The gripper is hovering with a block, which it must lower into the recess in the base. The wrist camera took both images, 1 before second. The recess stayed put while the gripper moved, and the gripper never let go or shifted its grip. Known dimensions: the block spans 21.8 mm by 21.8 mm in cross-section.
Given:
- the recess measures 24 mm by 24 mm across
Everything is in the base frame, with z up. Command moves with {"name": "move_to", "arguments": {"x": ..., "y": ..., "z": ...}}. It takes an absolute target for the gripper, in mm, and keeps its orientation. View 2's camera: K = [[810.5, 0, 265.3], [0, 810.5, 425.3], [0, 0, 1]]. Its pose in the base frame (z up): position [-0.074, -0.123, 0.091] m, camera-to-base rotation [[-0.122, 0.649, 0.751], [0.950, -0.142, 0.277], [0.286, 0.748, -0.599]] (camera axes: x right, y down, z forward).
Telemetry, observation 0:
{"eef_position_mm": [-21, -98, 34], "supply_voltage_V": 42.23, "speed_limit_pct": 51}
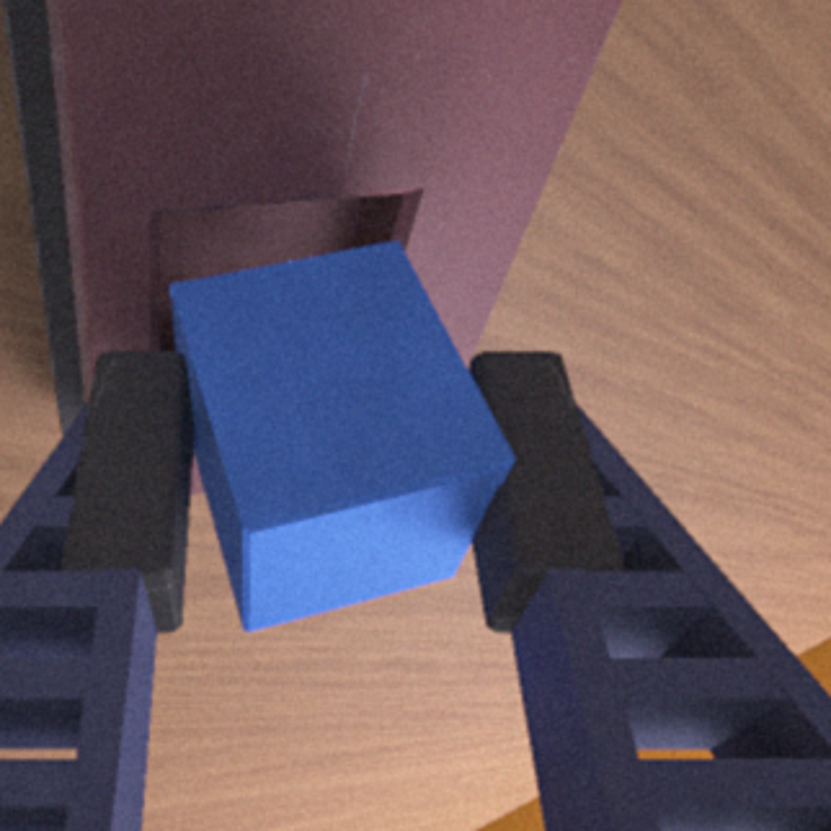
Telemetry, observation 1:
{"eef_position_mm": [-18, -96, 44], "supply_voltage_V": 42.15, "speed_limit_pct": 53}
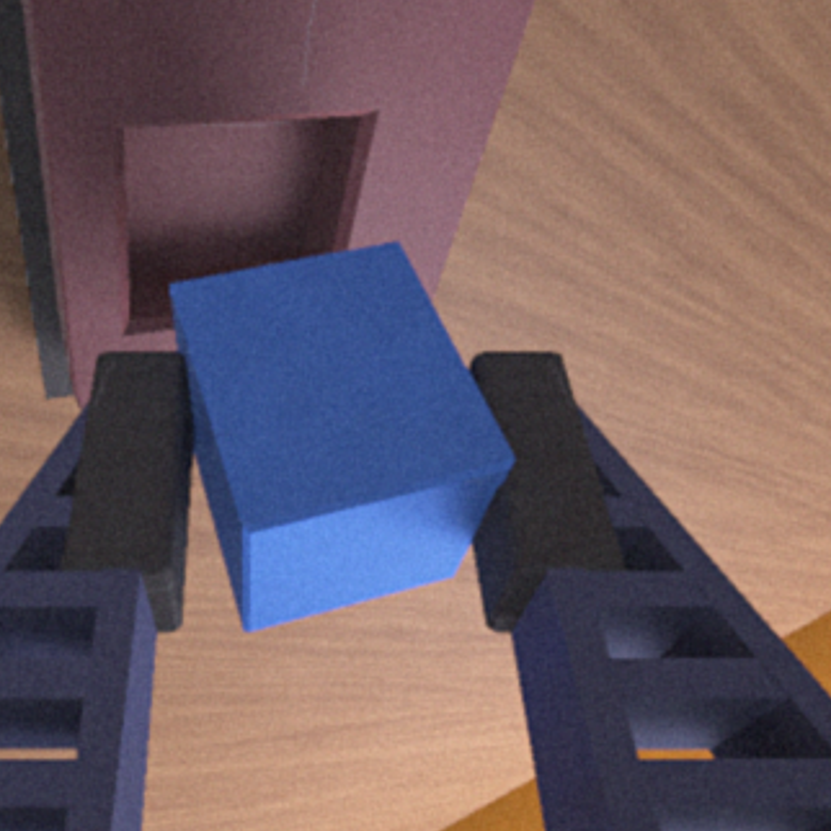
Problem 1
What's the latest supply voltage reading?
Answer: 42.15 V
